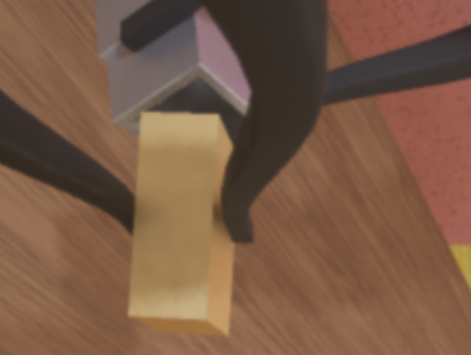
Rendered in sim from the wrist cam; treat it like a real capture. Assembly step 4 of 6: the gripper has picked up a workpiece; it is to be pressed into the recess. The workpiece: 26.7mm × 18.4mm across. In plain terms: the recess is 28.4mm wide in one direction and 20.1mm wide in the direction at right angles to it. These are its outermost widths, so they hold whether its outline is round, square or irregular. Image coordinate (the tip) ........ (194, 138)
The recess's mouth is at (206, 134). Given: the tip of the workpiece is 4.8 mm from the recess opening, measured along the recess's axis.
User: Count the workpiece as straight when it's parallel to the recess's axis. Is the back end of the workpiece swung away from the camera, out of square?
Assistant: Yes
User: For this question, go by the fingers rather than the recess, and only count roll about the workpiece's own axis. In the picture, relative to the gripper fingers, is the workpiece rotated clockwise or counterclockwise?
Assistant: It's rotated counterclockwise.
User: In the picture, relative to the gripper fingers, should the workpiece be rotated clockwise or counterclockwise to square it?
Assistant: It should be rotated clockwise.
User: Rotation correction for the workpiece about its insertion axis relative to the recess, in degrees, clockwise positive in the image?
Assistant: -28.1
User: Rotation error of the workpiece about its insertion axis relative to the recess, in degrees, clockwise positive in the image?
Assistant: +28.1
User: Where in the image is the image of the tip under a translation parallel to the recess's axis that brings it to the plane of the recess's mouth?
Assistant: (192, 122)
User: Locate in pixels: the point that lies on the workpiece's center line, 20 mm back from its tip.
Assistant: (189, 217)
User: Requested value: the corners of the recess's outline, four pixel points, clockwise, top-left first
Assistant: (138, 123), (198, 85), (269, 143), (213, 174)
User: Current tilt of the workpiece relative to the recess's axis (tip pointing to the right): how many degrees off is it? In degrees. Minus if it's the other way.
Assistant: 9.5
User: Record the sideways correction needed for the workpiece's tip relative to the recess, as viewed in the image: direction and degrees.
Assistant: Left, 9.5°
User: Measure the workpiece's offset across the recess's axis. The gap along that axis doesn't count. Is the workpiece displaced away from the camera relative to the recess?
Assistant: No
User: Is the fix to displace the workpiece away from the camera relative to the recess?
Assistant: Yes
